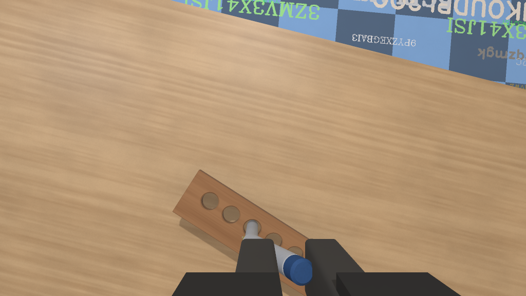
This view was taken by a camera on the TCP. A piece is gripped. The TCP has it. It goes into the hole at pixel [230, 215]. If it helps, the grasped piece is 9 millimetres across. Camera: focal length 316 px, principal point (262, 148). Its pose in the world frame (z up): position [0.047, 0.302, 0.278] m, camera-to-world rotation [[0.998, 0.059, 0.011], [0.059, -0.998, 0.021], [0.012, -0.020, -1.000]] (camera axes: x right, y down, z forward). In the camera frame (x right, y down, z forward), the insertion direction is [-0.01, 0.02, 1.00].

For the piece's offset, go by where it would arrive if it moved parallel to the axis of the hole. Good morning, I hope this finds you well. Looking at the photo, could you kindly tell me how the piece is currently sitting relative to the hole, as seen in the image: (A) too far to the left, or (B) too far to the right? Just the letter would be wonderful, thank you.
B
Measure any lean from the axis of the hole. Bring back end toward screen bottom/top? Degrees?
Toward screen bottom, 6.3°
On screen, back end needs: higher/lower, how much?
Lower, 6.3°
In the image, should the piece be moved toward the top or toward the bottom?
Top
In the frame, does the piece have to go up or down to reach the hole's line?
It has to go up in the frame.
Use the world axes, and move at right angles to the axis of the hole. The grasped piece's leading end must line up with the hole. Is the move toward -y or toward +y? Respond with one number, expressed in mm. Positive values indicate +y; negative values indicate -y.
1.4
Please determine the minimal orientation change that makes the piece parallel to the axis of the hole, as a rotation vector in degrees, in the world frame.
[7, -16, 0]
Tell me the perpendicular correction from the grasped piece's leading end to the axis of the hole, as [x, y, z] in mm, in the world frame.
[-12.2, 1.4, 0.0]
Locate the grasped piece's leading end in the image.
(242, 237)
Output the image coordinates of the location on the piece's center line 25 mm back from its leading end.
(253, 244)
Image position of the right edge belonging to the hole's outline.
(239, 215)
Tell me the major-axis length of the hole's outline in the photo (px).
17
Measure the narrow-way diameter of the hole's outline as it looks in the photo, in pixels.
17
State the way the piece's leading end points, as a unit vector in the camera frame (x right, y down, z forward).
[-0.30, 0.13, 0.95]
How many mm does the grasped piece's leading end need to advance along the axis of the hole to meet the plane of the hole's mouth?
Unclear from nearly end-on: about 53 to 80 mm. A look from the side would help.
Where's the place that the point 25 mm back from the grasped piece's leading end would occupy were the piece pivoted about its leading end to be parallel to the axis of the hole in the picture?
(239, 250)
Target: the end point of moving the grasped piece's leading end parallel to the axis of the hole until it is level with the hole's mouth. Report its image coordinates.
(246, 217)
